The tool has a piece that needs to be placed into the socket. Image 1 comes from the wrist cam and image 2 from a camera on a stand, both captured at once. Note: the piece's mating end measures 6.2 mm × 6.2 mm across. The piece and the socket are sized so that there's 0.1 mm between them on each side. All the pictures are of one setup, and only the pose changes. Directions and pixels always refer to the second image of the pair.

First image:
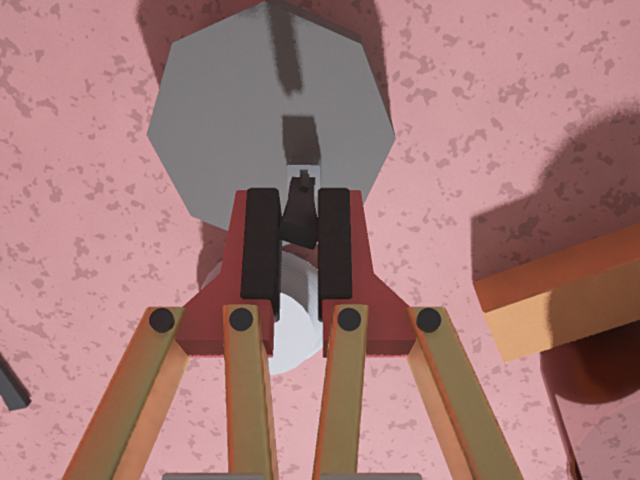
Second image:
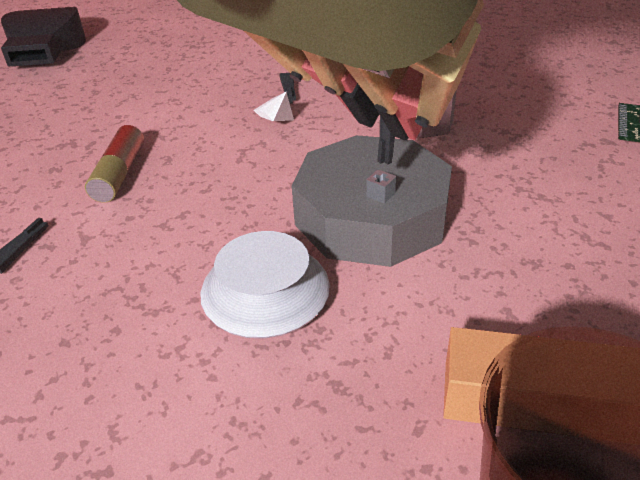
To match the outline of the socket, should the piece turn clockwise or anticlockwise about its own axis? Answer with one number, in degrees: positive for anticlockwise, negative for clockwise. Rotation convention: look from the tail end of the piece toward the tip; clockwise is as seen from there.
+20
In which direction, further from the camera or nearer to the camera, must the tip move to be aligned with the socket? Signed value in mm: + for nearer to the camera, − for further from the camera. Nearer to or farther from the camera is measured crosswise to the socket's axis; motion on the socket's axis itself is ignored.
+1.6
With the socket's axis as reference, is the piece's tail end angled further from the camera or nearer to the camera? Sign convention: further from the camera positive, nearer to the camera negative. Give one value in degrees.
-2
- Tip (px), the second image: [384, 160]
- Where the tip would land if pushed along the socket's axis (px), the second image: [384, 175]

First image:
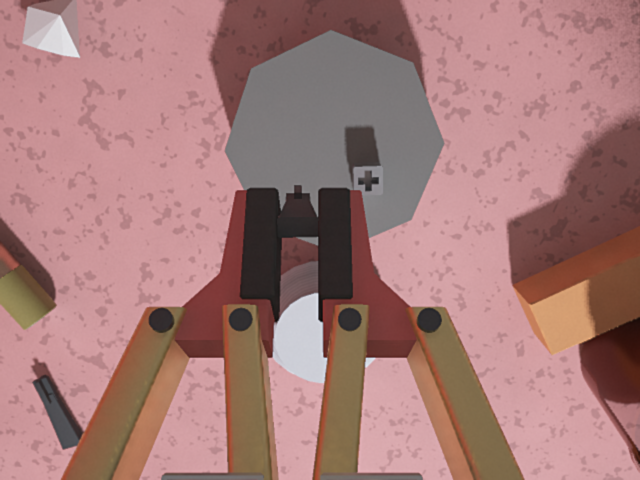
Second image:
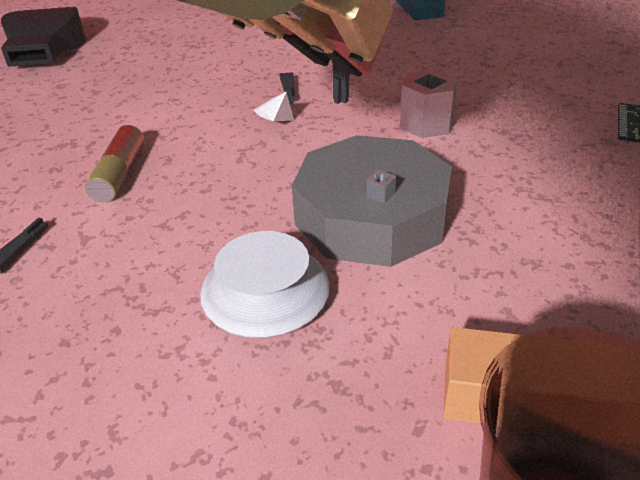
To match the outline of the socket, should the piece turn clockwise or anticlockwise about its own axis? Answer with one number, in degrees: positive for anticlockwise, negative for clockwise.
+2
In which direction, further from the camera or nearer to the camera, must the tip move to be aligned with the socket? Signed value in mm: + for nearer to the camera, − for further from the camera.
+12.5
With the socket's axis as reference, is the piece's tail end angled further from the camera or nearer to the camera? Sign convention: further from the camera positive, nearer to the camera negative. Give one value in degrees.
-1
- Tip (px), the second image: [340, 100]
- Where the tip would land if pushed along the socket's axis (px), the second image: [341, 161]

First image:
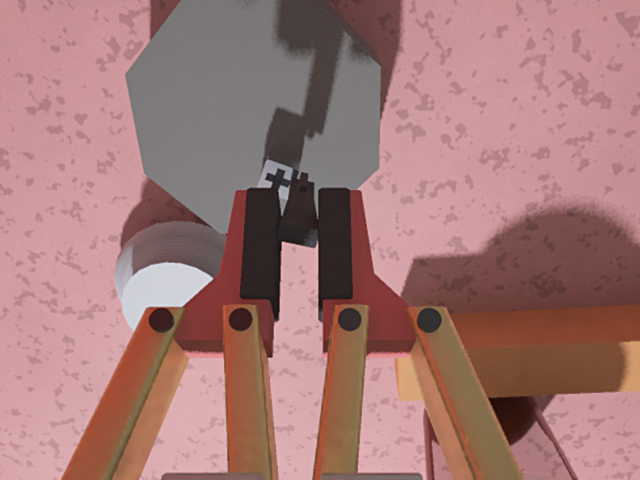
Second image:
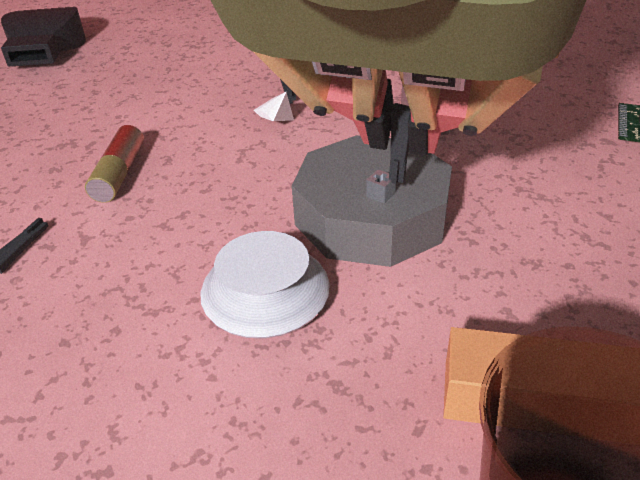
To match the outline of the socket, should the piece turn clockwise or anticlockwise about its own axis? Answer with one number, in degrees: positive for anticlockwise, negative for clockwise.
-7
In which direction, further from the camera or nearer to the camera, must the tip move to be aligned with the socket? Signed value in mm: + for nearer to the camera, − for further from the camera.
-1.7
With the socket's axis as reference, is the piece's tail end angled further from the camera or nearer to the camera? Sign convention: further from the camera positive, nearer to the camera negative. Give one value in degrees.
+2
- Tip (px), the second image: [396, 180]
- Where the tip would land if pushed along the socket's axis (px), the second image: [396, 180]

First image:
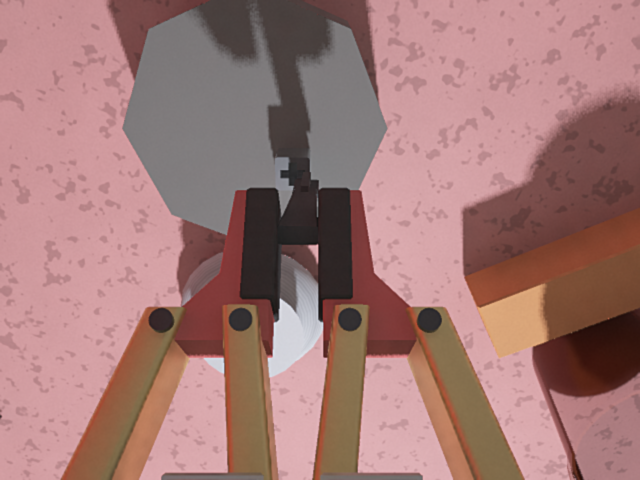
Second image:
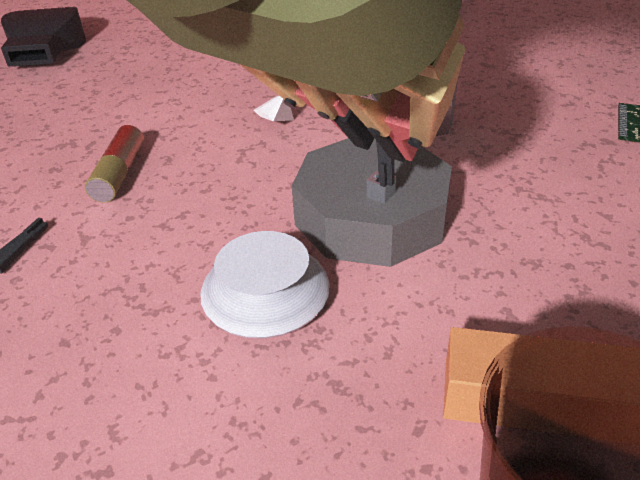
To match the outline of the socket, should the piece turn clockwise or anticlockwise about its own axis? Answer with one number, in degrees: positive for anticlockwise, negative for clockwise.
0
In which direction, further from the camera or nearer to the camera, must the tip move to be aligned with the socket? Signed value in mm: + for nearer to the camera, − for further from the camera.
-3.9
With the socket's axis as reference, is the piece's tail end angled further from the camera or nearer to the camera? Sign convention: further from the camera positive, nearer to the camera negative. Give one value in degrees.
+1
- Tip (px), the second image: [386, 182]
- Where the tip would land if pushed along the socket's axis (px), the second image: [386, 183]
